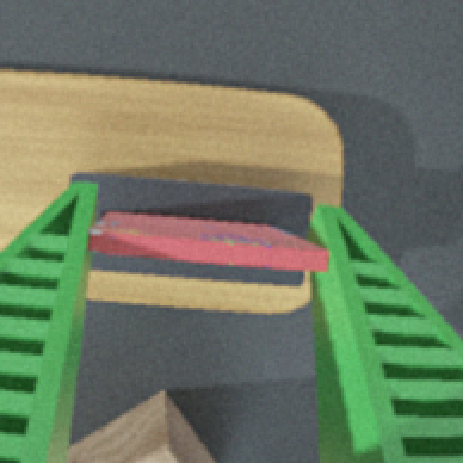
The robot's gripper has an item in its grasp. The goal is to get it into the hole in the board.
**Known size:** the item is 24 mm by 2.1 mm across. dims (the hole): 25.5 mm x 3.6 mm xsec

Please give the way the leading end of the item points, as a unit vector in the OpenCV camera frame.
[0.00, -0.09, 1.00]
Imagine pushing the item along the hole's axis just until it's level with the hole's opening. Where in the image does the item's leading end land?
(190, 226)
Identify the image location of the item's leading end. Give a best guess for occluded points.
(190, 226)
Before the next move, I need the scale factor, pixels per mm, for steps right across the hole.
6.9
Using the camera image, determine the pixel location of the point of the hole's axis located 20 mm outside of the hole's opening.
(200, 246)
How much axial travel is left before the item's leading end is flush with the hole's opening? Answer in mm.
Can't tell exactly from nearly end-on: roughly 0 to 8 mm. A look from the side would help.
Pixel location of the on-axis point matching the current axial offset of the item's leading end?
(189, 230)
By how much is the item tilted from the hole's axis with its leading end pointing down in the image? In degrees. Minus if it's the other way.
0
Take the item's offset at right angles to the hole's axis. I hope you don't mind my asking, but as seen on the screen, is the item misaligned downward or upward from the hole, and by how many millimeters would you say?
Upward, 0.7 mm
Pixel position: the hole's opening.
(189, 230)
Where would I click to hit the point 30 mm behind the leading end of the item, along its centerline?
(208, 249)
